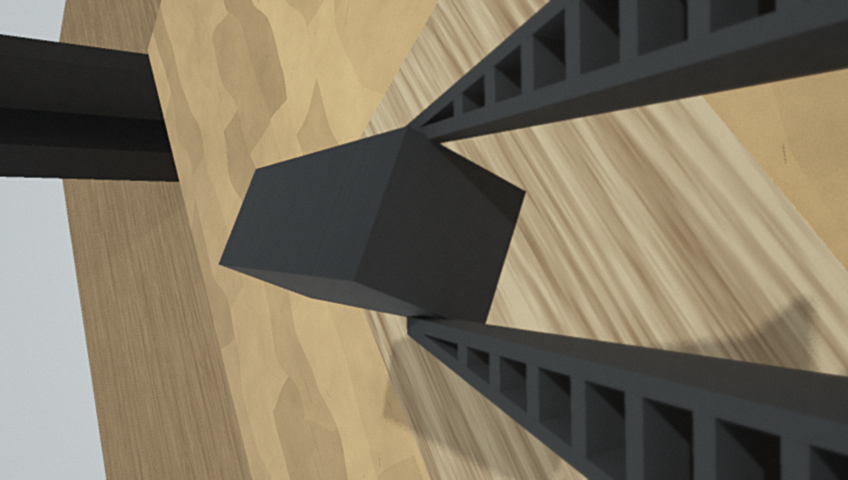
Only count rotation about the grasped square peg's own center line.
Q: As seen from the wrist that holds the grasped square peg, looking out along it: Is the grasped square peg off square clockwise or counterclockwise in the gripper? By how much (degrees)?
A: 23° clockwise
